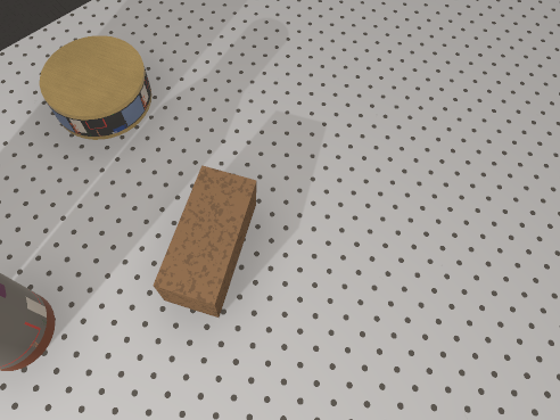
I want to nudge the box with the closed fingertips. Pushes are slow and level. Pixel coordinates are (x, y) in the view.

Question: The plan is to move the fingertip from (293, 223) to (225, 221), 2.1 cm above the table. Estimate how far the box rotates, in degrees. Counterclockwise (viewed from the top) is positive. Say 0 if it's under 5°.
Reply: 29
